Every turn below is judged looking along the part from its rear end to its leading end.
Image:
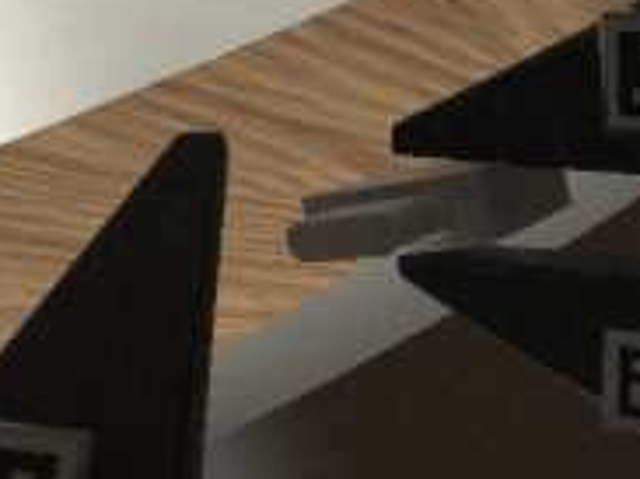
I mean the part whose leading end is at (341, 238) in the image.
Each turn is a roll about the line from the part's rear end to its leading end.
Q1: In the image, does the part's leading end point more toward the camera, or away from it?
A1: toward

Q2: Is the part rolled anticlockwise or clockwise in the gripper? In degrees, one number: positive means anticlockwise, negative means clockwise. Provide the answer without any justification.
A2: -16.1
